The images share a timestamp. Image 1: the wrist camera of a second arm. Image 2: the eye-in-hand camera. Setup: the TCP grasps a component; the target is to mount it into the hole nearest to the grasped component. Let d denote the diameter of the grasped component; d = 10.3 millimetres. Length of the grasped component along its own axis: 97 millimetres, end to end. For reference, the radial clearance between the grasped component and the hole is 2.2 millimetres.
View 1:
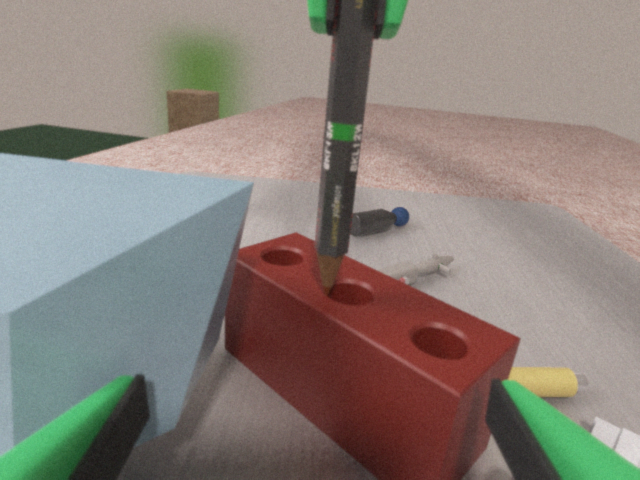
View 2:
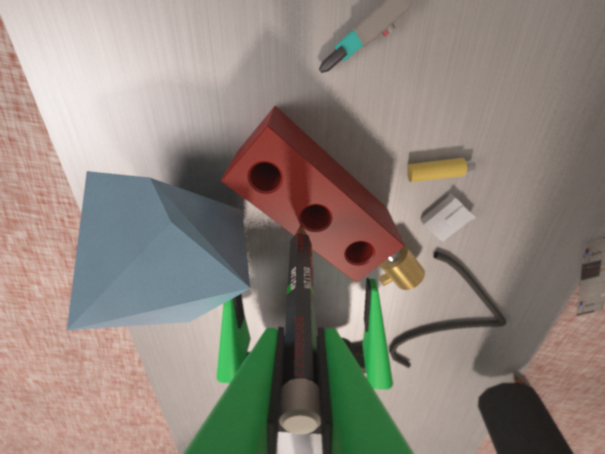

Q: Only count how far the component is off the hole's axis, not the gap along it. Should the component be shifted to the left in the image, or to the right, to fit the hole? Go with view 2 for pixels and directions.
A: It should be shifted to the right.
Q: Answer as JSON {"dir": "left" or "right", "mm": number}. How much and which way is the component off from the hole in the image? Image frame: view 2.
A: {"dir": "left", "mm": 7.5}
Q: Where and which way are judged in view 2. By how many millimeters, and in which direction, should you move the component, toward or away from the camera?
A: 3.9 mm toward the camera
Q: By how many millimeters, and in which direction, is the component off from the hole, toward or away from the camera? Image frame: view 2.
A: 3.9 mm away from the camera
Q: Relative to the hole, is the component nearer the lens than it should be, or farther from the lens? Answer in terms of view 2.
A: Farther
